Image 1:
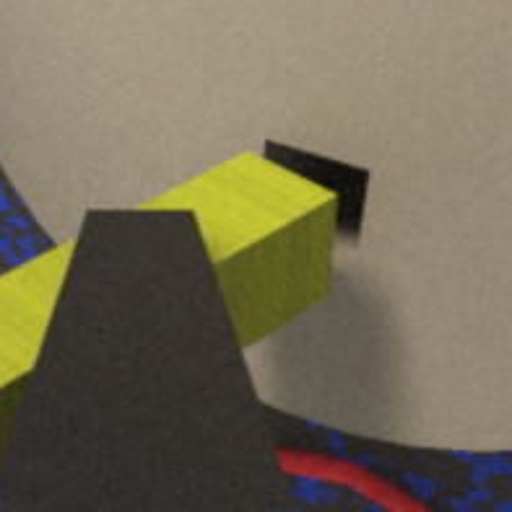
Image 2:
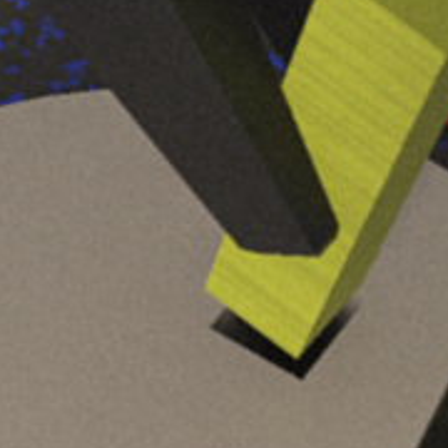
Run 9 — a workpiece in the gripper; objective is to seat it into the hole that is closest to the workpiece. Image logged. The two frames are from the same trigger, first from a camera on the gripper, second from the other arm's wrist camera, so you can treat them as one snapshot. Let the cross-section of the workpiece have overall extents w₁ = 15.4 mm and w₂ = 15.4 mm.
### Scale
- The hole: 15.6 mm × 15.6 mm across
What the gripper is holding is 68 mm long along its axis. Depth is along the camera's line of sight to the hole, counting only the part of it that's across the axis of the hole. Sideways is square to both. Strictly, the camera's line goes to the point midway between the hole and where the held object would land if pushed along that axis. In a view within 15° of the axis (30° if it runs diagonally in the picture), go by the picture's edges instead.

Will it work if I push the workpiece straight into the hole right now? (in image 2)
Not yet. Swing the workpiece's rear end 18.0° left and 4.5° farther from the camera, pivoting on its tip. Then slide it straight in.
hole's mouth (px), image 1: (309, 206)
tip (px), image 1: (288, 222)
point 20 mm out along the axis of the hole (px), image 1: (245, 256)
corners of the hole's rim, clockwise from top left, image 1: (265, 138), (370, 170), (353, 275), (251, 240)
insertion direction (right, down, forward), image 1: [0.50, -0.18, 0.85]
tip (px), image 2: (284, 287)
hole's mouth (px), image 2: (288, 312)
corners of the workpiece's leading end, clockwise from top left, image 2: (271, 218), (361, 284), (296, 358), (204, 289)
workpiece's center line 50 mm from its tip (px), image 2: (382, 69)
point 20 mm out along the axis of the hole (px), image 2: (273, 232)
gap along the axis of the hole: 0.0067 m
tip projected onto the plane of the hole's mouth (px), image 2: (289, 312)
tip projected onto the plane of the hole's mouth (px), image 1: (308, 206)
